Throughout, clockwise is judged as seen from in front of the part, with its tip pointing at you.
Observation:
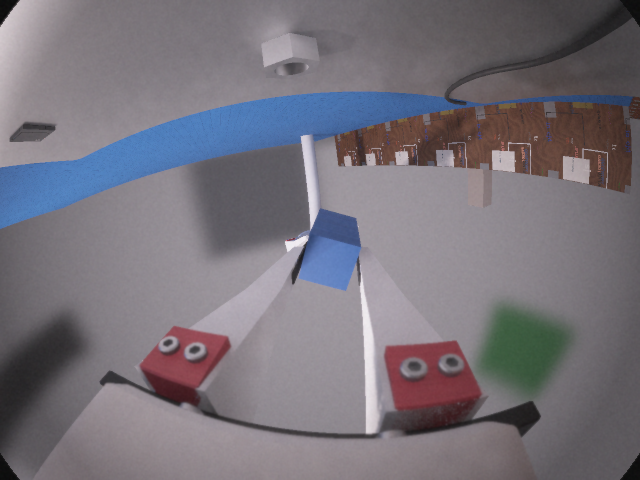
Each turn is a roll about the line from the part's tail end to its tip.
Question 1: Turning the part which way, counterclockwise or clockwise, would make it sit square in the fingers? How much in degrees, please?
Clockwise, 16°
